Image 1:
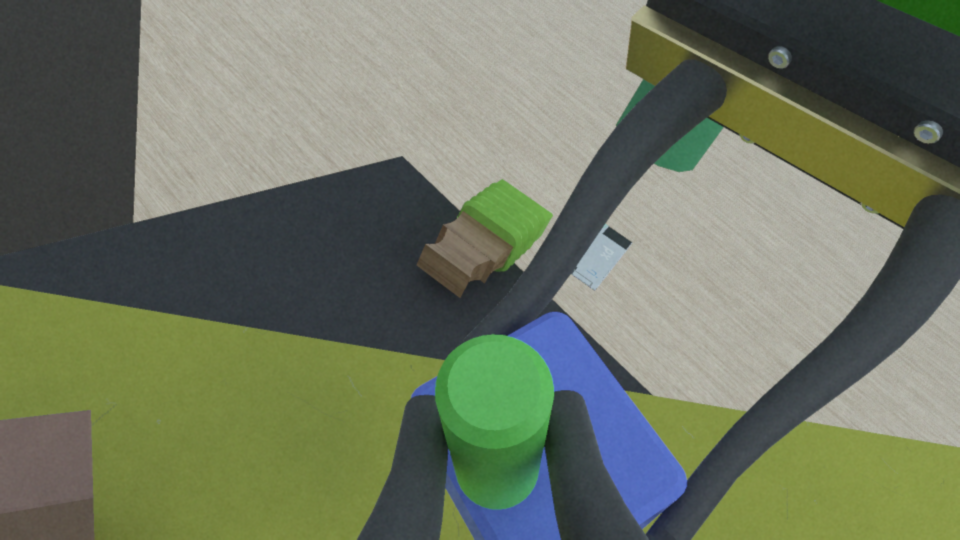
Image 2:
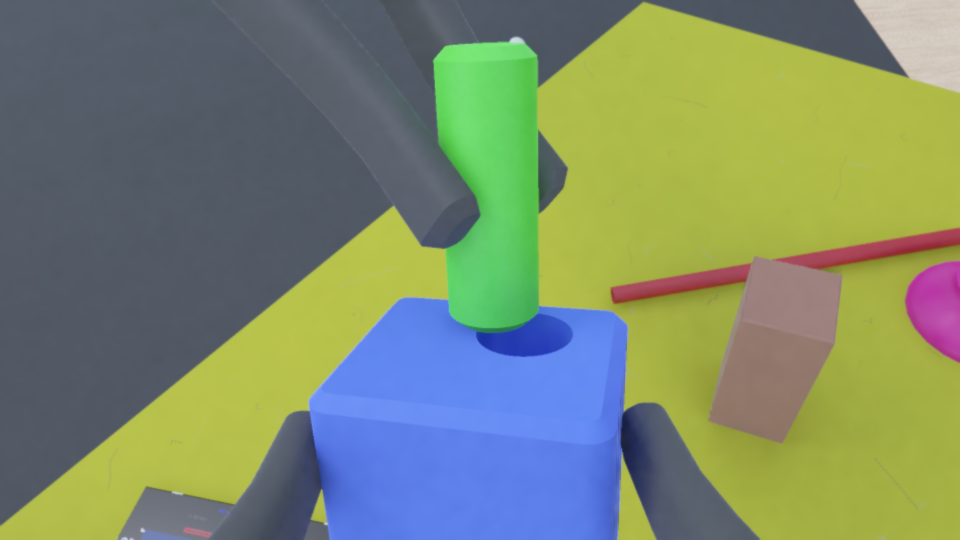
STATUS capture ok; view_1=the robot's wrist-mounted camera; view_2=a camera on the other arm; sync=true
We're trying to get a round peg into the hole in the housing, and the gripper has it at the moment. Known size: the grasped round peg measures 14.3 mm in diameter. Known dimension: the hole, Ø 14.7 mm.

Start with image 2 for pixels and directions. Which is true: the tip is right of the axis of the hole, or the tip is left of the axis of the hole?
left
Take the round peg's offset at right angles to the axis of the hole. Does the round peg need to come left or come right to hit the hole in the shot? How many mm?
Right, 4.6 mm
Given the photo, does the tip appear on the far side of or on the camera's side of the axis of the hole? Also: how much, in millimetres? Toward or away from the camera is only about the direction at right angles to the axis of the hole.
5.5 mm to the far side
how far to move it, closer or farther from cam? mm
closer, 5.5 mm
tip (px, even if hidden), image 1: (497, 467)
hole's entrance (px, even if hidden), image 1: (500, 427)
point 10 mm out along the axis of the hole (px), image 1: (500, 409)
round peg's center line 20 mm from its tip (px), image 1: (495, 435)
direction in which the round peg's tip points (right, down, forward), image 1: [0.03, 0.50, 0.87]
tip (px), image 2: (494, 317)
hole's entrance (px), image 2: (524, 333)
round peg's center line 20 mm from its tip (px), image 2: (490, 195)
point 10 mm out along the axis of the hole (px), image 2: (523, 272)
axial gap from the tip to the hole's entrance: 0.2 mm
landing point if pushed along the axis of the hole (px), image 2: (494, 318)
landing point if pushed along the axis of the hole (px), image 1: (497, 468)
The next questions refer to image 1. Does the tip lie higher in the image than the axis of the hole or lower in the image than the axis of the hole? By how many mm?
7.1 mm lower
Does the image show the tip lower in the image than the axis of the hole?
yes
